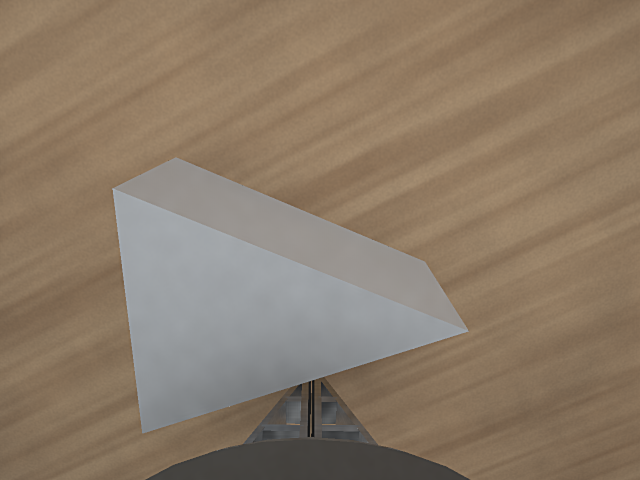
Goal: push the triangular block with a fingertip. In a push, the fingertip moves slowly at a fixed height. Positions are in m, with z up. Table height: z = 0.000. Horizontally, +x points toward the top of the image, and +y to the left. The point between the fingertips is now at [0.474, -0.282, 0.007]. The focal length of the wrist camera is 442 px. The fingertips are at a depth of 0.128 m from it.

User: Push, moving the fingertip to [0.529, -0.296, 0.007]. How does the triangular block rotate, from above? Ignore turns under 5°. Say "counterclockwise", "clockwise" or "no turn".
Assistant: counterclockwise
